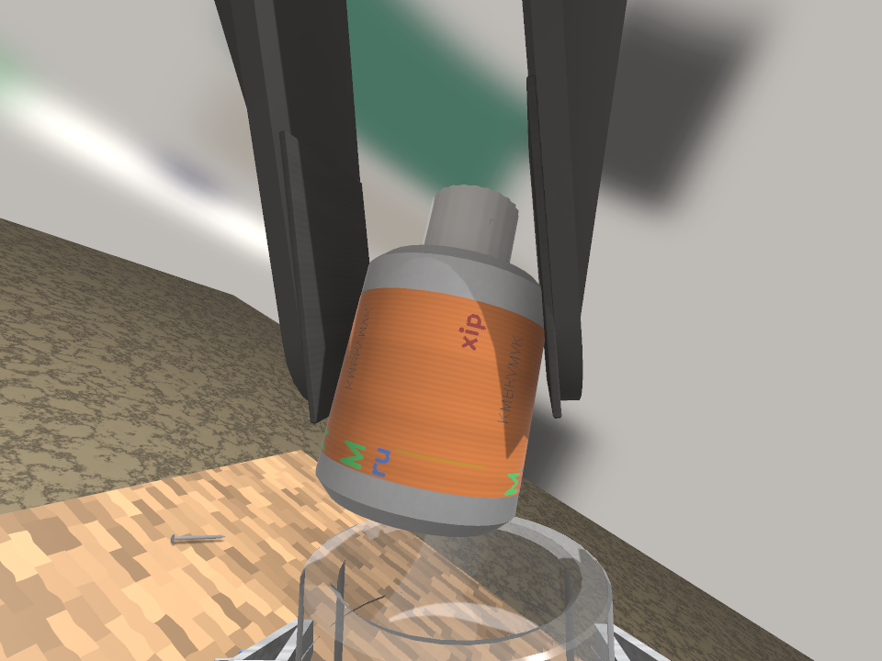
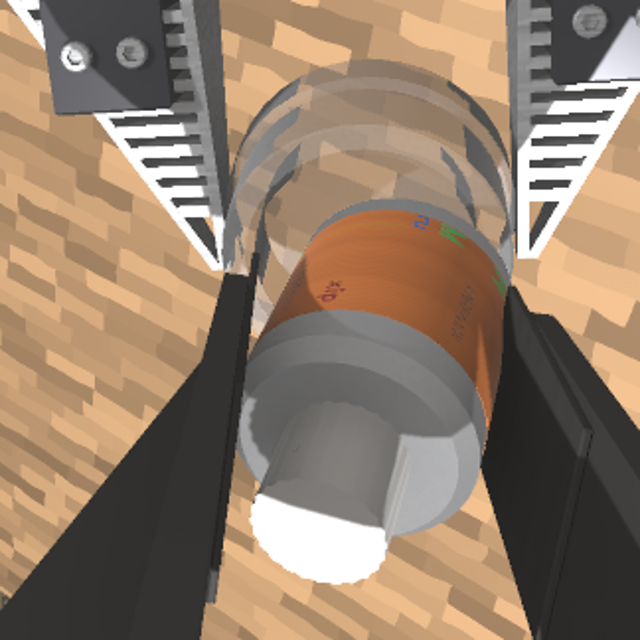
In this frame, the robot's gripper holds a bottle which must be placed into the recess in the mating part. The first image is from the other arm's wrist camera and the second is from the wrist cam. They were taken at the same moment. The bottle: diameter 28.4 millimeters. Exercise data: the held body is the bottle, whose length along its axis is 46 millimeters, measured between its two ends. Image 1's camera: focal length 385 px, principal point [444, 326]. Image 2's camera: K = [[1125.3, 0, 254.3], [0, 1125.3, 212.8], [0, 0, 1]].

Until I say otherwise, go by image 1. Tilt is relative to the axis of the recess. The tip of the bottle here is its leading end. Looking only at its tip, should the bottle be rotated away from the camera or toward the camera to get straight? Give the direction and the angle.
Away from the camera, 3°

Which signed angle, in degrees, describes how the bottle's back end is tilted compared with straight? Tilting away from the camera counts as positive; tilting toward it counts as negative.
+3°

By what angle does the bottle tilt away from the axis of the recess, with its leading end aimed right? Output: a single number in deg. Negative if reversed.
-11

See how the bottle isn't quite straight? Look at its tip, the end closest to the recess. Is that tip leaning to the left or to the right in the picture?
Left

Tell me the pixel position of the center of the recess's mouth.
[454, 557]

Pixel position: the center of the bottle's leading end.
[413, 501]

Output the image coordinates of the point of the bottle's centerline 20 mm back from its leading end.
[442, 363]

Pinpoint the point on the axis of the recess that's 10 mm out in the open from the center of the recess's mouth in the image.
[454, 483]

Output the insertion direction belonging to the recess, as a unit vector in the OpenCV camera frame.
[-0.01, 0.99, -0.12]

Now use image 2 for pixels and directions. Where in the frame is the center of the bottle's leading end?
[407, 284]

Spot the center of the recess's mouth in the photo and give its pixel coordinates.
[365, 261]

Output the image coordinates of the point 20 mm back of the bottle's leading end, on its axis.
[373, 375]

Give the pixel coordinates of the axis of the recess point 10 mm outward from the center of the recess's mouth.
[362, 297]

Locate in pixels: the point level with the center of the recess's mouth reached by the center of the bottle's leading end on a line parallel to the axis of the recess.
[407, 257]

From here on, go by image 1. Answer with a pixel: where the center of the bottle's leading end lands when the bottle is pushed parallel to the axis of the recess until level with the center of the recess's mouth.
[411, 558]

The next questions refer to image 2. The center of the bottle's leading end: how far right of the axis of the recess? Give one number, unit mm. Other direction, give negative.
6

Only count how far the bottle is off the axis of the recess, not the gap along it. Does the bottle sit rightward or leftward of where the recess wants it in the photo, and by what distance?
Rightward, 6 mm
